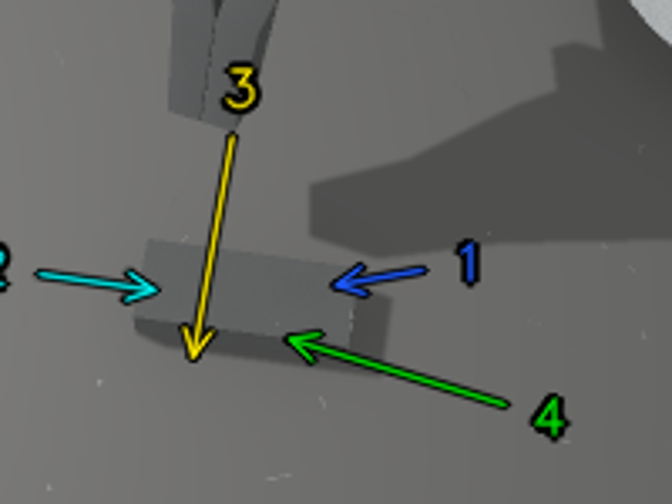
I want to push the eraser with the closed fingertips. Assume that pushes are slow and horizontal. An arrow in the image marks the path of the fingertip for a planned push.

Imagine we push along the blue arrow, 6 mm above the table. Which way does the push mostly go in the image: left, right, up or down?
left

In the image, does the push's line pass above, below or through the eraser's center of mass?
Through it

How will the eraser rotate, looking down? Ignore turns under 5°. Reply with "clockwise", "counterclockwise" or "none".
none
